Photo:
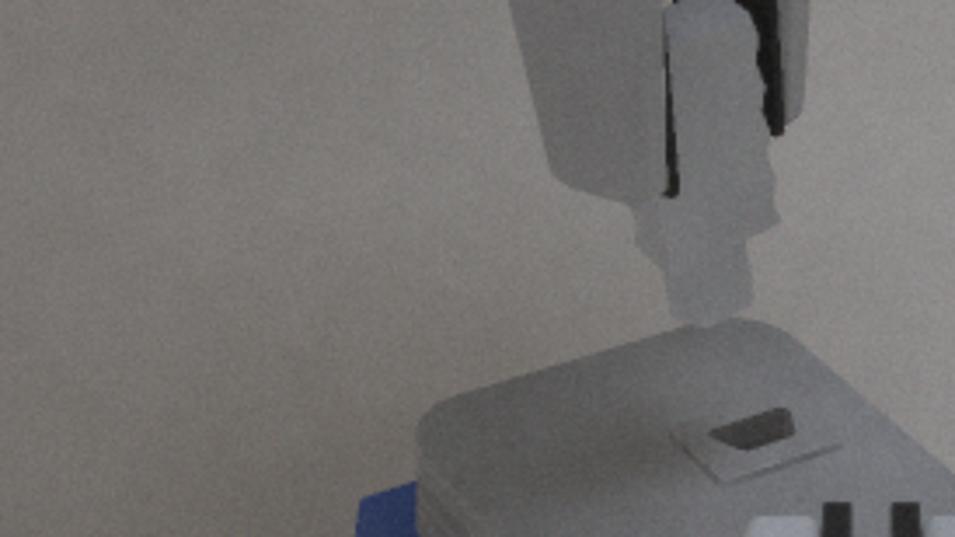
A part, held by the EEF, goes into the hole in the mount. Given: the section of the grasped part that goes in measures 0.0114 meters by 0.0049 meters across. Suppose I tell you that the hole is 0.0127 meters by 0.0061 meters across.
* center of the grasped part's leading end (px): [720, 307]
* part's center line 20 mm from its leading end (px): [699, 176]
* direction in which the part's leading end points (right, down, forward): [0.07, 0.71, 0.70]
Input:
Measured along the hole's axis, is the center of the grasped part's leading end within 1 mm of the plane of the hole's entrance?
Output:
no
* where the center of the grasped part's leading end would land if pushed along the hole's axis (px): [707, 447]
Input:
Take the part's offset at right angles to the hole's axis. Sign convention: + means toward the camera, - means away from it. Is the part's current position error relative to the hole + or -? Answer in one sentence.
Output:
The error is +.
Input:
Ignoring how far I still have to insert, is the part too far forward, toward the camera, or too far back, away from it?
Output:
It's too far forward.
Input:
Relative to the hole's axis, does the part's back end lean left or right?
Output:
left
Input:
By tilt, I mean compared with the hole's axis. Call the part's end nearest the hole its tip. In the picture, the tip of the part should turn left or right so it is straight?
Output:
left
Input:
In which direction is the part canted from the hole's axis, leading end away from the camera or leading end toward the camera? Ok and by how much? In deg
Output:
away, 9 degrees
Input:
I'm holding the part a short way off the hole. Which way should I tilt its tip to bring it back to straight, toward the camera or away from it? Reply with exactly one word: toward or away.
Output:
toward
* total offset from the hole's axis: 8 mm
